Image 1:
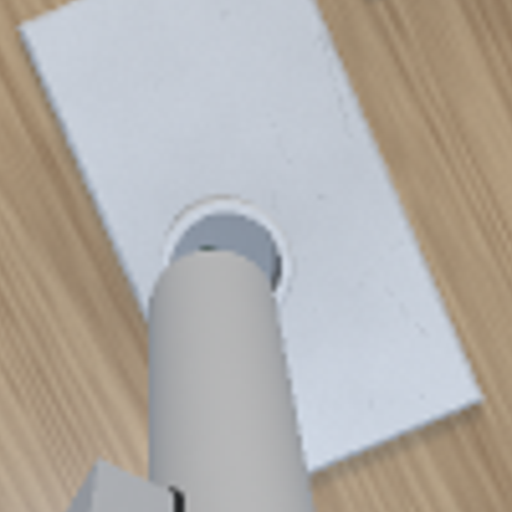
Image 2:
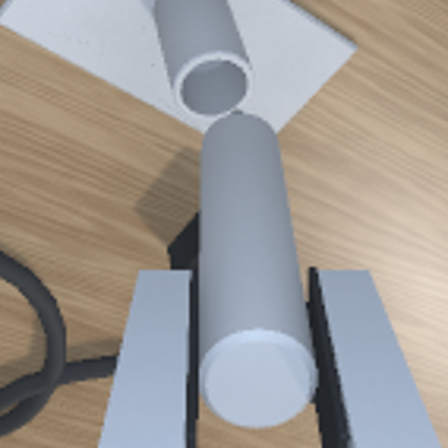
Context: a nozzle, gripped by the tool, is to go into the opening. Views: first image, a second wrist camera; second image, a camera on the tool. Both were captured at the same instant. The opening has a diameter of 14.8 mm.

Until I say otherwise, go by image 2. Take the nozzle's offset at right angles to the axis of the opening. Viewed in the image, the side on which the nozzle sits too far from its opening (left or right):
Right

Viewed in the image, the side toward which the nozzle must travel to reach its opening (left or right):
Left

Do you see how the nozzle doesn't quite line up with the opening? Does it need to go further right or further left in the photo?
It needs to go further left.

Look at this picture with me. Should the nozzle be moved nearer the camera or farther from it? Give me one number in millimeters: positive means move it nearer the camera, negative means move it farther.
+1.6 mm

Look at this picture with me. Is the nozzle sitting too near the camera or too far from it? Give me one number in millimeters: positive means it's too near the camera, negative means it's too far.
-1.6 mm

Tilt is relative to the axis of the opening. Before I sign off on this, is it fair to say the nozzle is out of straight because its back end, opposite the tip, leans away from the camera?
No

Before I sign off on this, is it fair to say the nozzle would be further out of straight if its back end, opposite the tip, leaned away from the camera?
No

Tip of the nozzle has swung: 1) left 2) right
2

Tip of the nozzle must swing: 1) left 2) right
1

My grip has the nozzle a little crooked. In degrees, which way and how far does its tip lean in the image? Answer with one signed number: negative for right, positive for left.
-5°
